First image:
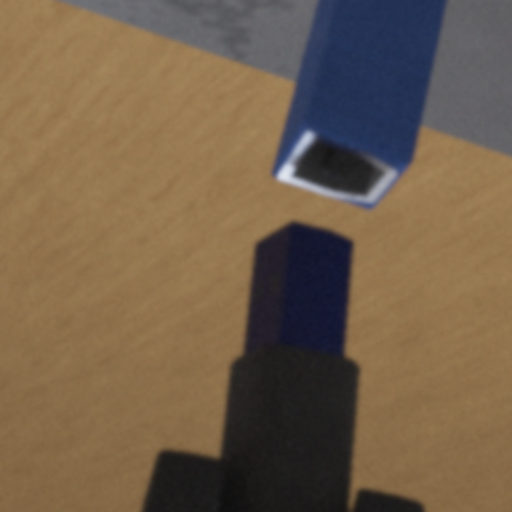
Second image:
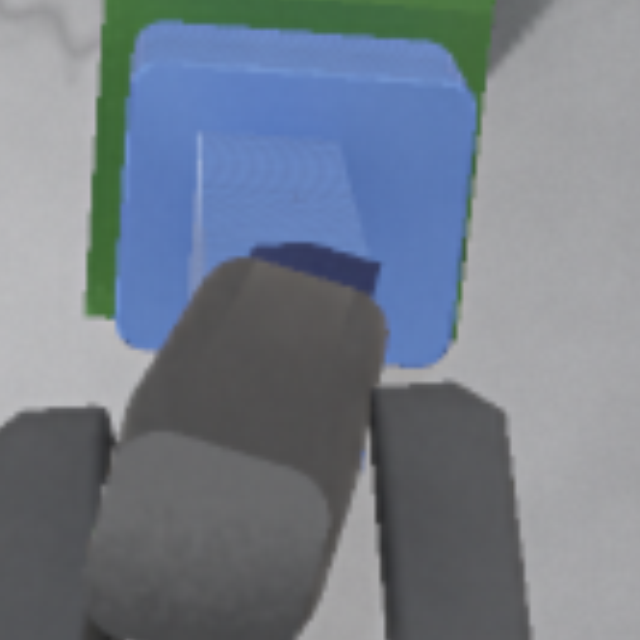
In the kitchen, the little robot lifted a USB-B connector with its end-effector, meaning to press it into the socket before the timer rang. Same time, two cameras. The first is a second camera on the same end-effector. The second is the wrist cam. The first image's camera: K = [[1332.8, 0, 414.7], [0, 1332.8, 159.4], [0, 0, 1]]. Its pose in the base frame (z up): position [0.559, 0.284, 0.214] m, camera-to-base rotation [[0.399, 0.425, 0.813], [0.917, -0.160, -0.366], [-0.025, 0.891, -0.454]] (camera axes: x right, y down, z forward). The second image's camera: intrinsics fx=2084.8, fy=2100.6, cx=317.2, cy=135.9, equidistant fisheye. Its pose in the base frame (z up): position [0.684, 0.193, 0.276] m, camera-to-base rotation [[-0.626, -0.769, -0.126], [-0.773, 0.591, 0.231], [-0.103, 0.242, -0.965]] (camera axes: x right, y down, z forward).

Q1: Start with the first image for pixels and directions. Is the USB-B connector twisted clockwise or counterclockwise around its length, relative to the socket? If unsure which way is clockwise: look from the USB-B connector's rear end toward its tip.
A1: Clockwise
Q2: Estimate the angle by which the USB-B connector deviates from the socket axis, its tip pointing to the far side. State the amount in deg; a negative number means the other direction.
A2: -7
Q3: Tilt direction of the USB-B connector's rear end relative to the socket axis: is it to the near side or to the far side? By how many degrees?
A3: Far side, 7°
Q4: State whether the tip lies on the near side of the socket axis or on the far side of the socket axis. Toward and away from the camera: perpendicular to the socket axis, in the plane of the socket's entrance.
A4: Far side
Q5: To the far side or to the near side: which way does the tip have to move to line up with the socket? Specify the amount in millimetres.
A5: Near side, 6.3 mm
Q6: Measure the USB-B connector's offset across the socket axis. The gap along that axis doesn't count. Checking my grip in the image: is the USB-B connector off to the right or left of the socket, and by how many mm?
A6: Left, 1.4 mm
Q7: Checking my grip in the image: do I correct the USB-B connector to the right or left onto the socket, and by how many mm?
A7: Right, 1.4 mm
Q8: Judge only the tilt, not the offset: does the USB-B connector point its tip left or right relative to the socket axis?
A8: Left
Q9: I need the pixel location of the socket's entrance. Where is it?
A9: (339, 171)
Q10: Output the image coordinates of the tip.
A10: (307, 238)
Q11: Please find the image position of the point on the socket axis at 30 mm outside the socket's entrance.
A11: (263, 483)
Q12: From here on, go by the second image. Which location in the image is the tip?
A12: (301, 309)
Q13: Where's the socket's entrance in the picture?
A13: (285, 385)
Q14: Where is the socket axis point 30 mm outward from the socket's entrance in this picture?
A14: (314, 621)
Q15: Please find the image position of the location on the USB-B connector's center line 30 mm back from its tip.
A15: (235, 476)
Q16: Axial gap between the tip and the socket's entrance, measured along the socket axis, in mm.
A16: 4.4 mm
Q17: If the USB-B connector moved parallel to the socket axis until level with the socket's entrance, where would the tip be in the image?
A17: (297, 284)
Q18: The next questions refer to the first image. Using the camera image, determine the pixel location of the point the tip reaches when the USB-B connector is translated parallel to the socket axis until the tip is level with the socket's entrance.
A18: (317, 198)
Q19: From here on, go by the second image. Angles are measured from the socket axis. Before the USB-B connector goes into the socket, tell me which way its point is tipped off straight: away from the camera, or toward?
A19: Away
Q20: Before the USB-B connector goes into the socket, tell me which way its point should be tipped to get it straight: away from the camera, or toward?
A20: Toward
